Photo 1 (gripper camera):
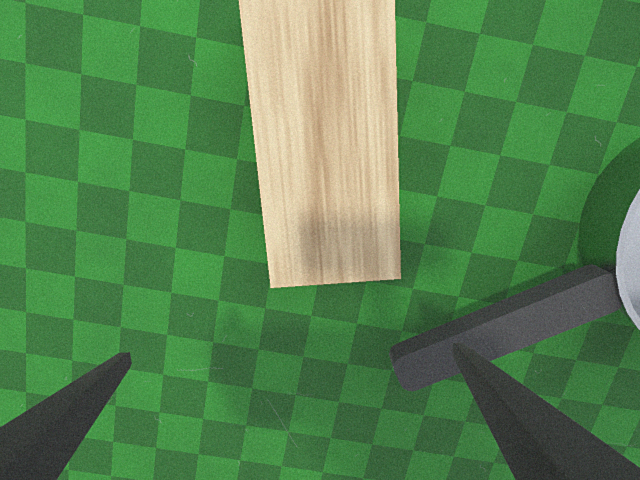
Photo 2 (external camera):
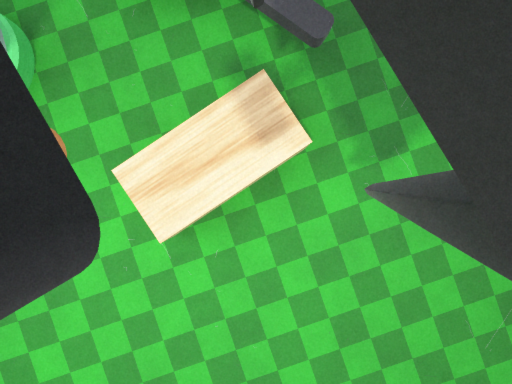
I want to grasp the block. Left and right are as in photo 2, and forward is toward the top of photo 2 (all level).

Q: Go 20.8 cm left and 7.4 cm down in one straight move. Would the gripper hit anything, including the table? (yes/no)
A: no
